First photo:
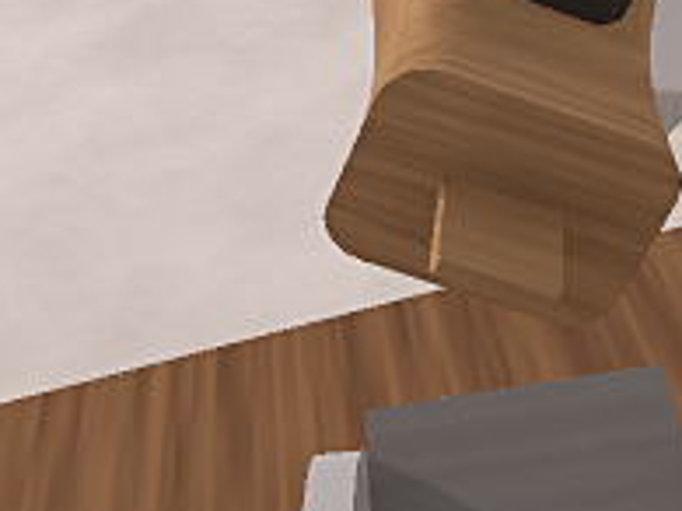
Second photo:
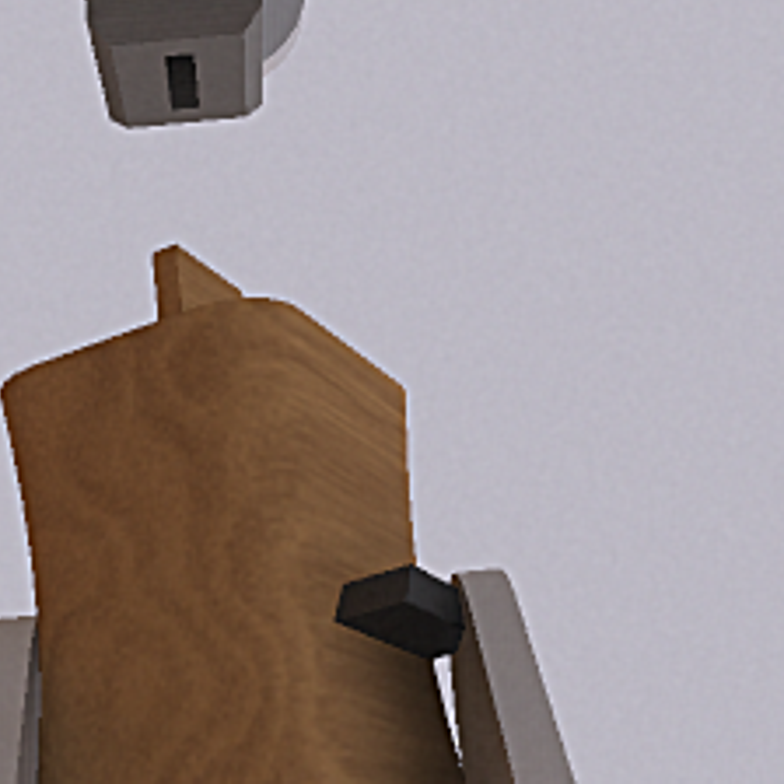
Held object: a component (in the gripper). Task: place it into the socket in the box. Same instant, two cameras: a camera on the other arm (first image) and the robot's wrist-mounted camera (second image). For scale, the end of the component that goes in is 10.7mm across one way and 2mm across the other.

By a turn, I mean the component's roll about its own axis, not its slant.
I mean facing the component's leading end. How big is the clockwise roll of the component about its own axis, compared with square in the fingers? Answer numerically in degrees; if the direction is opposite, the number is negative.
26
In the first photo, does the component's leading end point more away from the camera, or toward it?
Toward
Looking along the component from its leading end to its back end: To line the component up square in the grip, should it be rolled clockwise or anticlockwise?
Anticlockwise
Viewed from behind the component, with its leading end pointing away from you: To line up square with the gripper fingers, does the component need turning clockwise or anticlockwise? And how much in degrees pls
Clockwise, 26°
